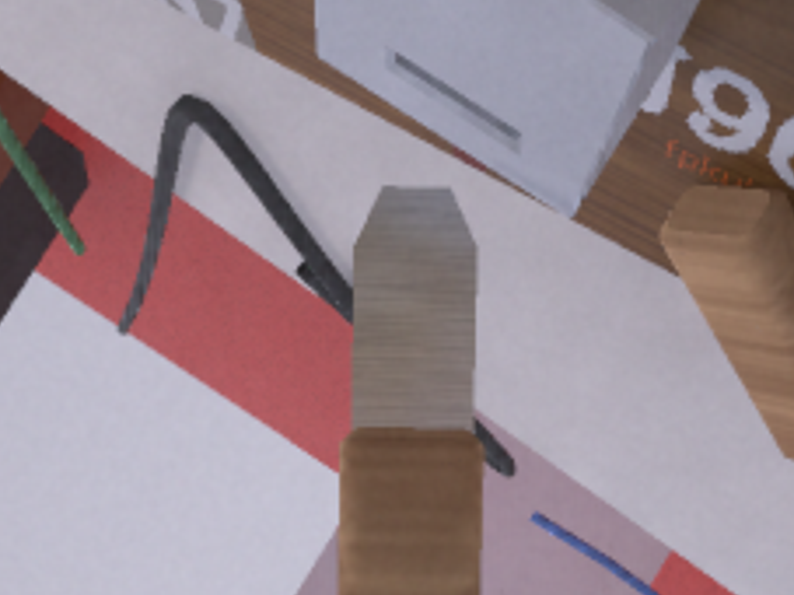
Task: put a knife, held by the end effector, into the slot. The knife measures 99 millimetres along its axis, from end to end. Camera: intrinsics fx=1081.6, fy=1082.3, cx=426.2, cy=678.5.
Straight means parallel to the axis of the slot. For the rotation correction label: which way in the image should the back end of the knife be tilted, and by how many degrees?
Left, 31°

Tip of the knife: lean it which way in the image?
Right

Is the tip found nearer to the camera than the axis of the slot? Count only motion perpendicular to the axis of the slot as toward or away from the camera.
No

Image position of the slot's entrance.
(454, 101)

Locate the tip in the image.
(416, 187)

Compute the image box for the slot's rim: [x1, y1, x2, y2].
[391, 53, 518, 148]

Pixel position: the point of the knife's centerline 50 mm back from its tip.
(410, 557)

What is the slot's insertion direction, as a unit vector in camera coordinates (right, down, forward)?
[0.52, -0.85, 0.05]

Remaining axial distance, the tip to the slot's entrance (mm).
8 mm

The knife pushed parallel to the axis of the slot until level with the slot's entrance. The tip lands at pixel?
(446, 140)

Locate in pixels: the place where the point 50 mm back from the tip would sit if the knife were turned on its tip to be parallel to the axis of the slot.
(222, 498)
